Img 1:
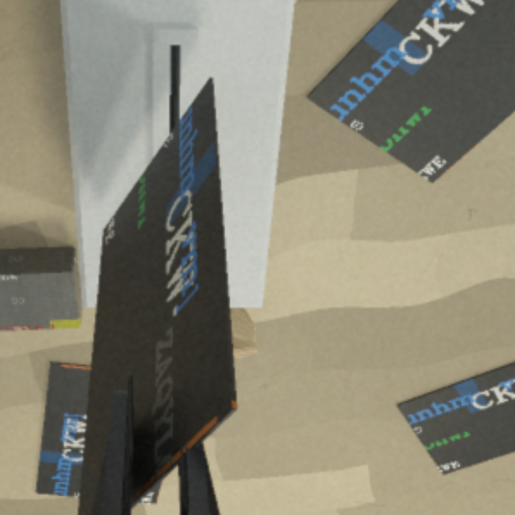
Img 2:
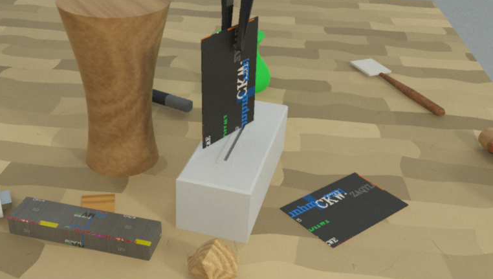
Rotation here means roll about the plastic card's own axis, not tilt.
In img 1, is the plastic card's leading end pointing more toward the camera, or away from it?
away

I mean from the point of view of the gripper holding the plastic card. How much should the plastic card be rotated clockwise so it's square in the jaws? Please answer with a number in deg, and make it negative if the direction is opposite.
-29

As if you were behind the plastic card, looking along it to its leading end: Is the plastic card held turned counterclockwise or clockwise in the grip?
clockwise
